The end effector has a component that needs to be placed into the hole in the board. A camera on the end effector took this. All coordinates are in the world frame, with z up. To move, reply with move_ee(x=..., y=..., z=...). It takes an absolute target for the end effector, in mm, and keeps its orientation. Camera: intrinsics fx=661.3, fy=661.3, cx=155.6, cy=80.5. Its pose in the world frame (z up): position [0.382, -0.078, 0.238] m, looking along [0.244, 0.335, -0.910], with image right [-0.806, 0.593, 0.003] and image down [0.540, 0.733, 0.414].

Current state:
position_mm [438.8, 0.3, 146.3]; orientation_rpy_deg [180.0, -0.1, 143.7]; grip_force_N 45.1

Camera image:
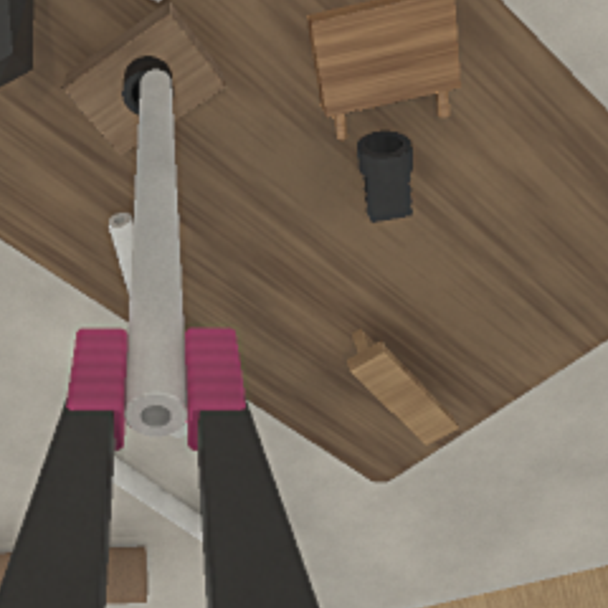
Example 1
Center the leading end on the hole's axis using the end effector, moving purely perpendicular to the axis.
move_ee(x=443.6, y=1.9, z=146.3)
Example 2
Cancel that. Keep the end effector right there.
move_ee(x=438.8, y=0.3, z=146.3)
